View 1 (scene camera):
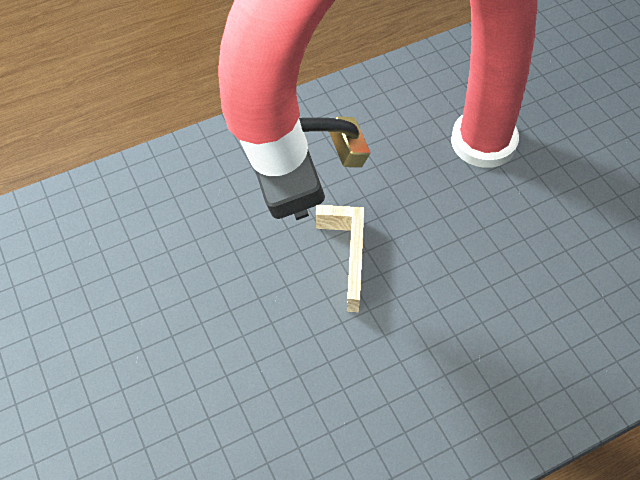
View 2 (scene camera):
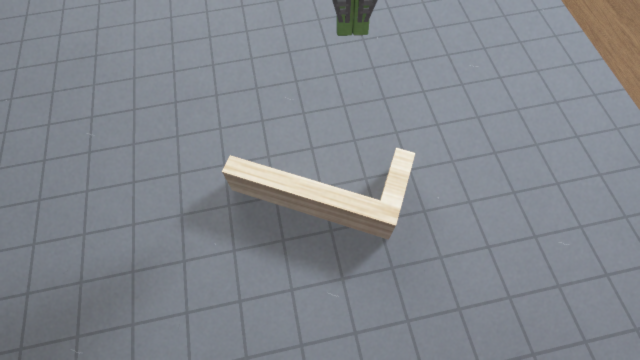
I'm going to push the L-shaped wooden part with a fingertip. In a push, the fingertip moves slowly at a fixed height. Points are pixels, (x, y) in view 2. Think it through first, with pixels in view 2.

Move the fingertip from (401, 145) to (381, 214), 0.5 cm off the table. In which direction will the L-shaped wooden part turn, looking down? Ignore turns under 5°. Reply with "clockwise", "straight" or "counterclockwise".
Center of mass: (331, 194)
Looking along the push, its line passes 4.0 cm left of the center of mass.
Pushing on the left turns it clockwise.
Answer: clockwise
